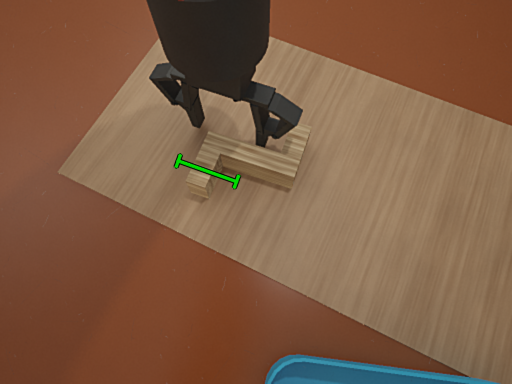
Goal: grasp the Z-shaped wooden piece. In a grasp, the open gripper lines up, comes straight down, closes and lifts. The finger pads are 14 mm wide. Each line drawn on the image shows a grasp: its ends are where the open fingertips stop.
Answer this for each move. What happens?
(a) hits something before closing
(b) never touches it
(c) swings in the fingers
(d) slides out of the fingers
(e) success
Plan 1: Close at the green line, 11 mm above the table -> e
